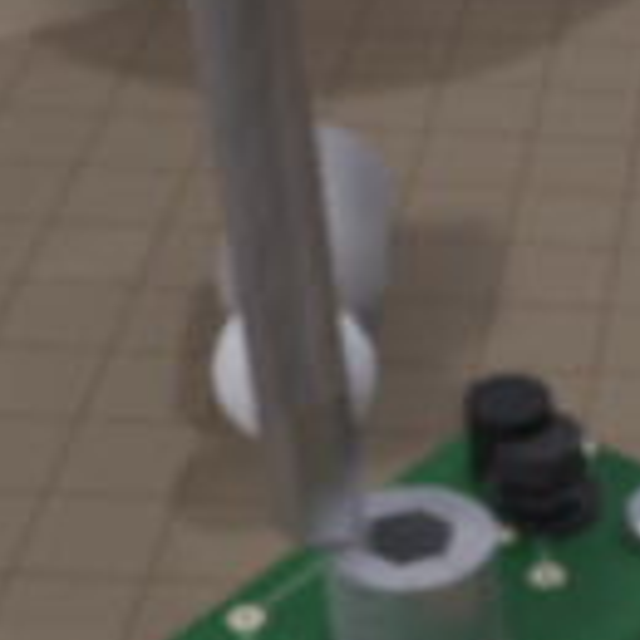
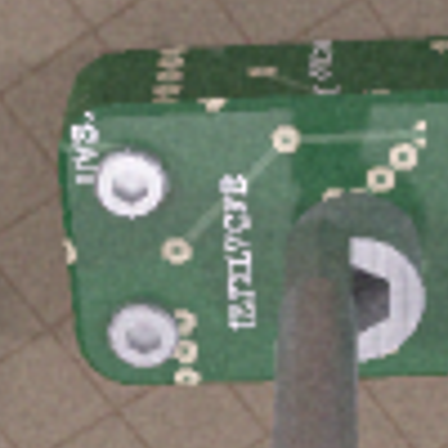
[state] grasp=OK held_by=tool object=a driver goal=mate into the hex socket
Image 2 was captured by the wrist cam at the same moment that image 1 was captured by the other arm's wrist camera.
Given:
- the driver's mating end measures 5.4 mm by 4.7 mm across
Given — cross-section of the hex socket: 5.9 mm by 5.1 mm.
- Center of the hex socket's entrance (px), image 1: (408, 536)
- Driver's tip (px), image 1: (320, 524)
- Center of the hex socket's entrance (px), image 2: (354, 300)
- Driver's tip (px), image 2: (318, 248)
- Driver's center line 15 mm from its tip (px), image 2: (316, 348)
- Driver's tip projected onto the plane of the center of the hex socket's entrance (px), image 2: (318, 245)
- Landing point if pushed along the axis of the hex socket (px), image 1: (321, 530)
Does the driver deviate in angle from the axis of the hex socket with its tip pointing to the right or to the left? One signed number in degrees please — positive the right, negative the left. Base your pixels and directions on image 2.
0.3
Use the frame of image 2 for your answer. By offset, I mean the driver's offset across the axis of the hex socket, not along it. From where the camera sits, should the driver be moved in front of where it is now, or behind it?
behind
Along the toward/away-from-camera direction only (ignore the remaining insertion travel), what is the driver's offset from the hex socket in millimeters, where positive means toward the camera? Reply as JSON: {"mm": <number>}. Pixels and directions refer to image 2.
{"mm": 4.4}
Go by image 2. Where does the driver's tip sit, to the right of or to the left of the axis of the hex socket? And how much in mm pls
2.6 mm left
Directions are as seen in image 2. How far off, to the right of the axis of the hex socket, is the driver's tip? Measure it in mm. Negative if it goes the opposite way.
-2.6
